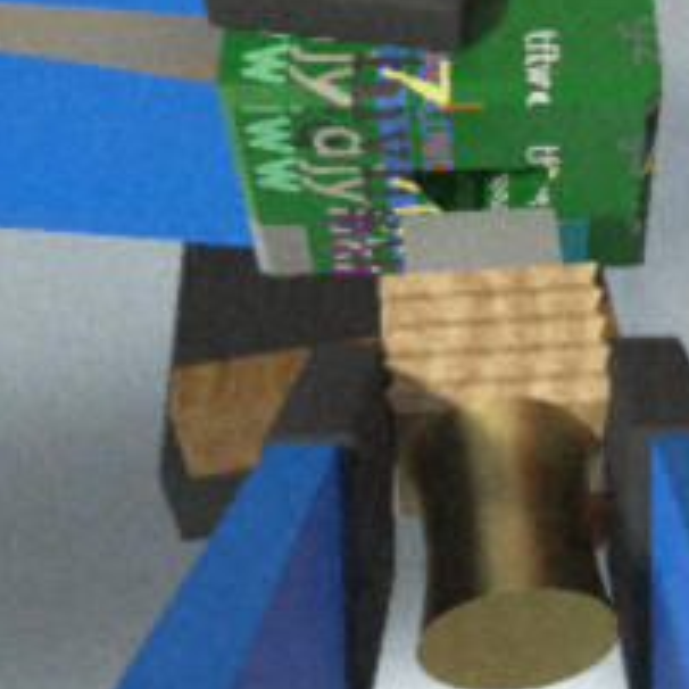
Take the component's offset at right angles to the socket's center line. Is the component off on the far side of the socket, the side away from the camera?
No
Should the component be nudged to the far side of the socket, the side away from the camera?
Yes
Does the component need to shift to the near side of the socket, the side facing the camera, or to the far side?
far
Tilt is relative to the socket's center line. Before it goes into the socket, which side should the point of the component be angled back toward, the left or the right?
It should be angled back toward the right.
